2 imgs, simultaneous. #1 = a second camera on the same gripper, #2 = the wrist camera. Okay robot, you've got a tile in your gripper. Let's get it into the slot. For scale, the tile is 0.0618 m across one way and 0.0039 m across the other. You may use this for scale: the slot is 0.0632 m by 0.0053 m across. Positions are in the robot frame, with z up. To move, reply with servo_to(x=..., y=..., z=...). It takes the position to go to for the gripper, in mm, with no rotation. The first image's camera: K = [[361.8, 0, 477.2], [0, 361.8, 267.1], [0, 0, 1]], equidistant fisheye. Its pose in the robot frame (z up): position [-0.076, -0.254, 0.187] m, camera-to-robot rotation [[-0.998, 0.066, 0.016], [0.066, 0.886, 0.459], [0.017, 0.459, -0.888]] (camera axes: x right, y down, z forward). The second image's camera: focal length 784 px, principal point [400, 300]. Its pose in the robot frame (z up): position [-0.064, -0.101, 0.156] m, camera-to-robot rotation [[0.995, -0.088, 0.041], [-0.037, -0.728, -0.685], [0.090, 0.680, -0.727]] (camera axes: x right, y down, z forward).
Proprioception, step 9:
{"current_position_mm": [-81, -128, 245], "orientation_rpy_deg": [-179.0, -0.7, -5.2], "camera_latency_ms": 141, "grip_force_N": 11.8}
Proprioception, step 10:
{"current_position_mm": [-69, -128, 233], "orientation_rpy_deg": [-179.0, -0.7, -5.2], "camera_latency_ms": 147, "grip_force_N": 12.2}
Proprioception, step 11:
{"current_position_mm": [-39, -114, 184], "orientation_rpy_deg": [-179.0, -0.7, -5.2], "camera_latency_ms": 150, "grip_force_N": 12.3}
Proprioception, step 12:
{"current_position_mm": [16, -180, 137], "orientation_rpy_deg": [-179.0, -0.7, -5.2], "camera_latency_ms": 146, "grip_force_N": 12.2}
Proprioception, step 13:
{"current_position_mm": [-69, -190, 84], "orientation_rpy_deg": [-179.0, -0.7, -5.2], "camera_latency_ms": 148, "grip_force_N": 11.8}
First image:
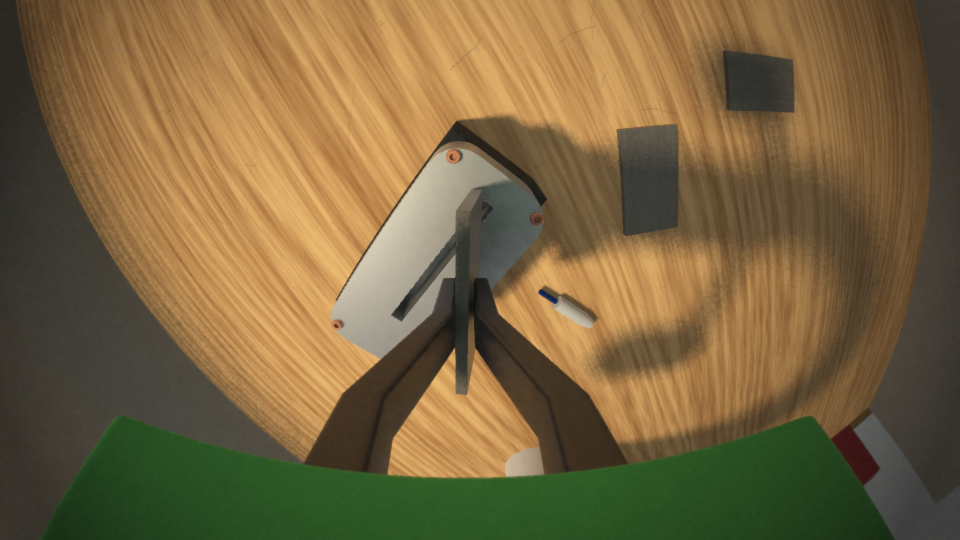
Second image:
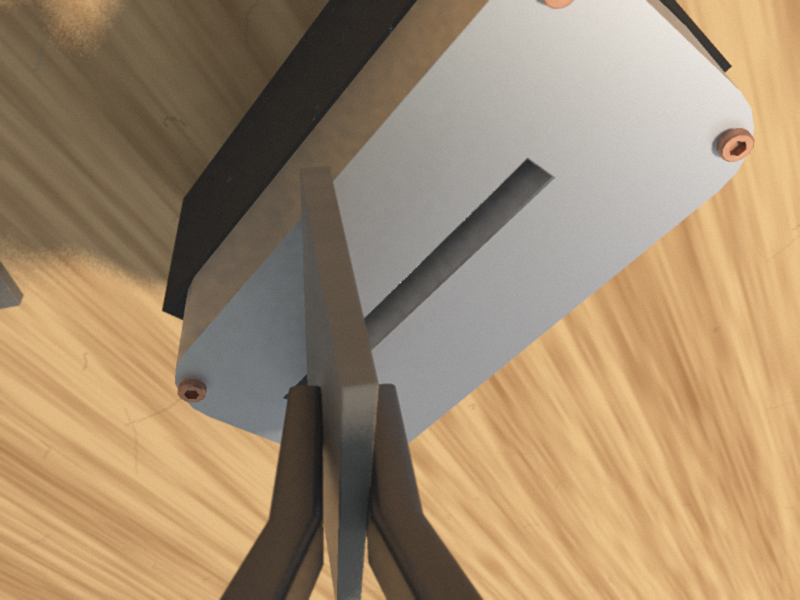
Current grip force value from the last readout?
11.8 N
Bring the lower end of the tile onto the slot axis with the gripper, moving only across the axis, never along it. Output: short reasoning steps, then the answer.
Now at [-69, -190, 84]
Move by [14, -1, 0]
x: -69 + 14 = -55
y: -190 - 1 = -191
z: 84 + 0 = 84
So: servo_to(x=-55, y=-191, z=84)
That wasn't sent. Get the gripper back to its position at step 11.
servo_to(x=-39, y=-114, z=184)
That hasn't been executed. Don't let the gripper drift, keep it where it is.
servo_to(x=-69, y=-190, z=84)
